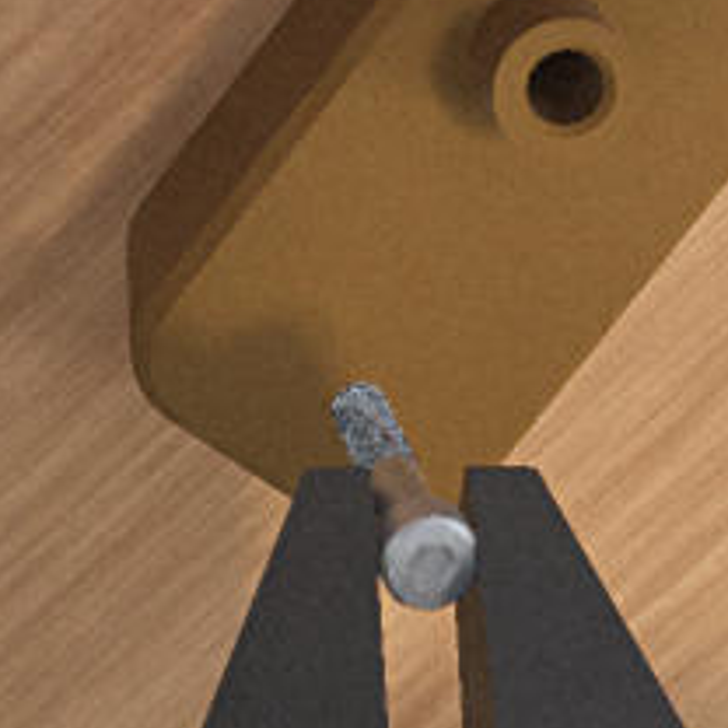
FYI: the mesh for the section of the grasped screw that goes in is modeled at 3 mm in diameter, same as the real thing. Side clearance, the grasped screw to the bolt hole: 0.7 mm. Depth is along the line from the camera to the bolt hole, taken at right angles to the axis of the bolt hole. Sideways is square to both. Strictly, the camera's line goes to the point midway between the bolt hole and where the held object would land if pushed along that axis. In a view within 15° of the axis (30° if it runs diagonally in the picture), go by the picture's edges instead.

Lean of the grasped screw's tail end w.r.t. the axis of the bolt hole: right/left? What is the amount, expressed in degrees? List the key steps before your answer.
Leading end at (359, 407)
10 mm back along its center line: (401, 500)
If it were straight, that would be at (386, 507)
The difference has a component of 16.7 px right
At about 20.6 px/mm, that's 16.7 / 20.6 = 0.8 mm
Its tail end leans asin(0.8 / 10) = 5° that way, so its leading end points left
Answer: 5° right

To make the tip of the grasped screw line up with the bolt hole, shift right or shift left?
Right

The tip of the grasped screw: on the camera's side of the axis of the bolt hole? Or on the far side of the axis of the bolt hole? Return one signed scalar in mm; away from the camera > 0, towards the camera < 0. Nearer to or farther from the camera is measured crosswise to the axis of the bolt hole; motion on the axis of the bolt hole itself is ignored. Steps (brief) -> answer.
Leading end at (359, 407), bolt hole at (567, 90)
Gap along the axis ≈ 3.9 mm
Pushed straight in, it lands at (350, 373)
Its miss has a component of 170.8 px away from the camera
Scale that way ≈ 17.04 px/mm
Offset = 170.8 / 17.04 = 10.0 mm
Answer: 10.0

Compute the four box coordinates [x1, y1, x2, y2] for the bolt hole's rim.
[527, 52, 607, 129]

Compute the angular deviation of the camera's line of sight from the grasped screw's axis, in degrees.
28
